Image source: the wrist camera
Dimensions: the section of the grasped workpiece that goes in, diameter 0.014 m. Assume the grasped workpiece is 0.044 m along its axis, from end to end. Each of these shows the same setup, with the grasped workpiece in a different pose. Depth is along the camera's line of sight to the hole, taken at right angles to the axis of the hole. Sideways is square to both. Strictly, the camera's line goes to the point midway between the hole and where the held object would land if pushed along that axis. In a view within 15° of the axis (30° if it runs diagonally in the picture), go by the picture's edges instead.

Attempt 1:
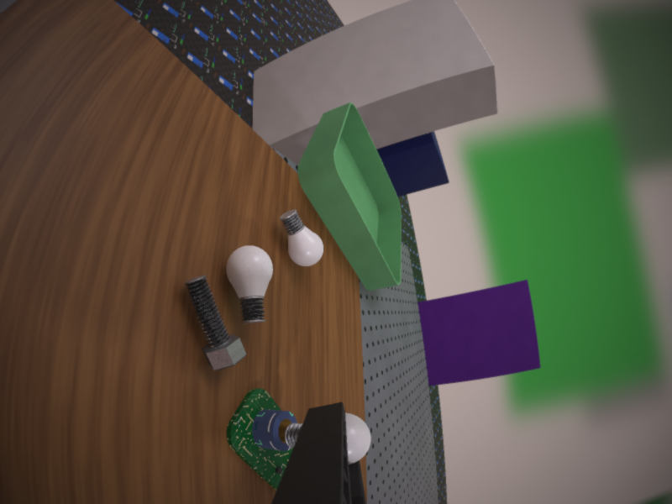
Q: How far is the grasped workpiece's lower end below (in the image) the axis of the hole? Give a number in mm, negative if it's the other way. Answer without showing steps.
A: +2
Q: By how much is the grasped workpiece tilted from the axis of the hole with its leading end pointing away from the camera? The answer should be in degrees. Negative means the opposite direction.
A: -1
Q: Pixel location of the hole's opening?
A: (286, 431)
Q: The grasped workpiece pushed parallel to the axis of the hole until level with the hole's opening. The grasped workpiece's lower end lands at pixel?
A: (277, 433)

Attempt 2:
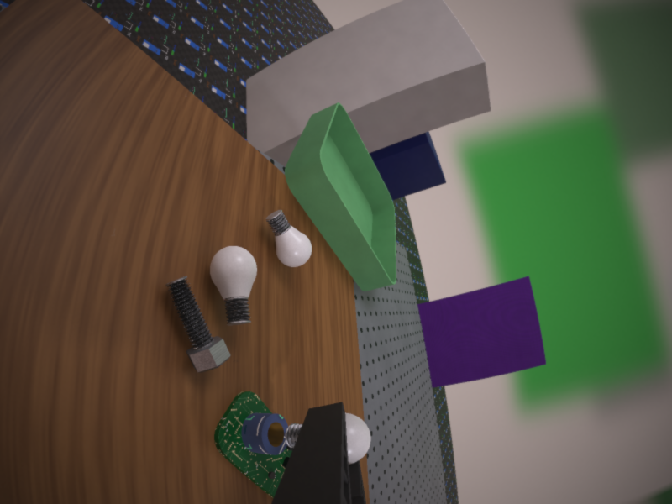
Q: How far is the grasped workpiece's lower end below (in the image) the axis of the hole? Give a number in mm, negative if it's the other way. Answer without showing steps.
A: 0
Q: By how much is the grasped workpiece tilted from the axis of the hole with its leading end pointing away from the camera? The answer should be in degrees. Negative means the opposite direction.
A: -1
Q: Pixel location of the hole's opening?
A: (276, 434)
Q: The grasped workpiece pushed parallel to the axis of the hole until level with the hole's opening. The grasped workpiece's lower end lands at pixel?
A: (276, 434)

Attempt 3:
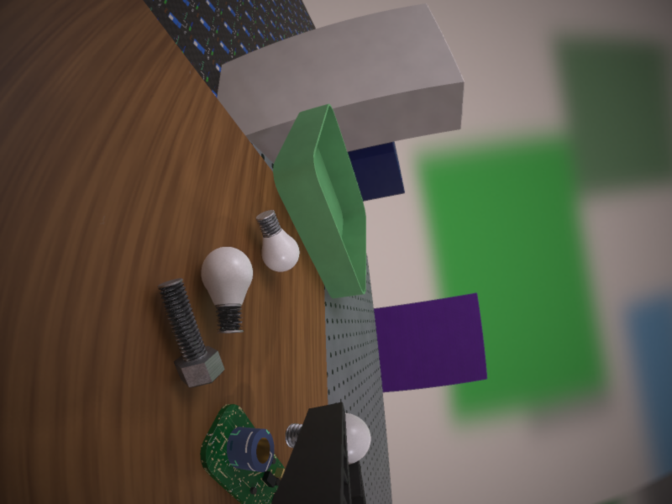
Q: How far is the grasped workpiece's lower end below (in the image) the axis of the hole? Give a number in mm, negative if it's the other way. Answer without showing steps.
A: -10
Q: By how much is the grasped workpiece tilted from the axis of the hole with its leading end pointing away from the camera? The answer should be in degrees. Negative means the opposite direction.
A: +10
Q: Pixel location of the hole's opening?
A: (263, 450)
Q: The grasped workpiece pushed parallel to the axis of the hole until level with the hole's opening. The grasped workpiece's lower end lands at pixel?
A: (271, 434)

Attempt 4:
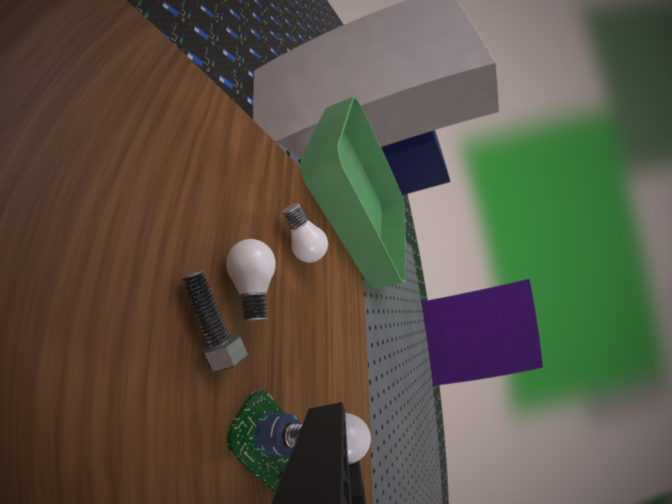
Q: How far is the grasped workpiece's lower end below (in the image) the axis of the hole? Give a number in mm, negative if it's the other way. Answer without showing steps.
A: 0
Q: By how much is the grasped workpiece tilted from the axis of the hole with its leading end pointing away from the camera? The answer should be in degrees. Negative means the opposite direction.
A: 0
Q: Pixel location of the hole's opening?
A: (290, 435)
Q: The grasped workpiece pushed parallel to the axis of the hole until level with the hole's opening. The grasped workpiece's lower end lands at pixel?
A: (290, 435)
